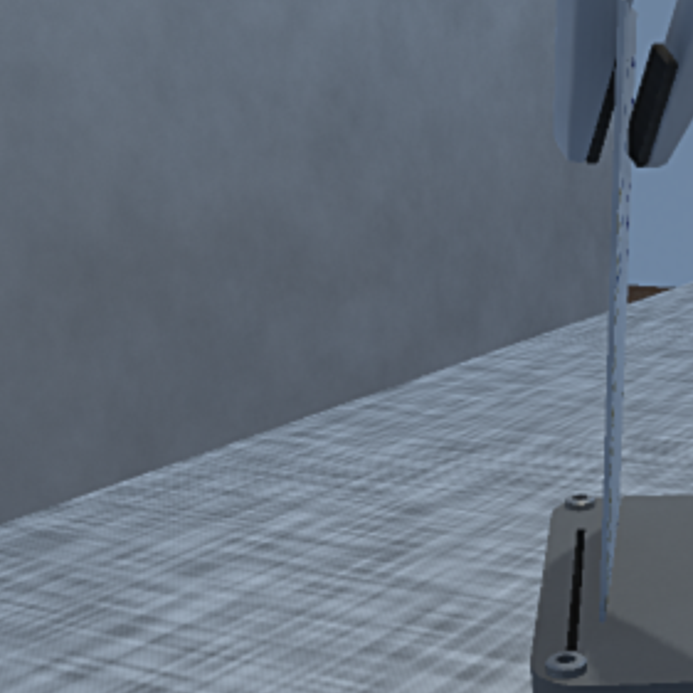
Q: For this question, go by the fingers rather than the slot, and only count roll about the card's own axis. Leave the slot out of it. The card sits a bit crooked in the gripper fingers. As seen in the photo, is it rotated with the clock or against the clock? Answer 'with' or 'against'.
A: with
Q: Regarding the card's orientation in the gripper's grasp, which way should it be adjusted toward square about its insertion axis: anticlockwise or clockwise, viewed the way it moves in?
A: Anticlockwise
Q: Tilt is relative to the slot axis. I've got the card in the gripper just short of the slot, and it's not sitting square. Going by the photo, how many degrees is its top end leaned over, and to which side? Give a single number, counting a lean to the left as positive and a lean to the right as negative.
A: -4°
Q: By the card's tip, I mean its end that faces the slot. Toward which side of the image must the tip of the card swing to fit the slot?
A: Right
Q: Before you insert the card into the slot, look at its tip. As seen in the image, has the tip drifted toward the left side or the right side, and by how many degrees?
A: The left side, 4 degrees
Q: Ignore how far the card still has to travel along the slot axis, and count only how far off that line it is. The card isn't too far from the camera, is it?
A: Yes, it is.
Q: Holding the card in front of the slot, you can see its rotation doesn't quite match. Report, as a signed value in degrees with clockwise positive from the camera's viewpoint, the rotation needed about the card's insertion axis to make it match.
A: -2 degrees
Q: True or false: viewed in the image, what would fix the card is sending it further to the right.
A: False
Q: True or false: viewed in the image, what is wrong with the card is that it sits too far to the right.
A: True
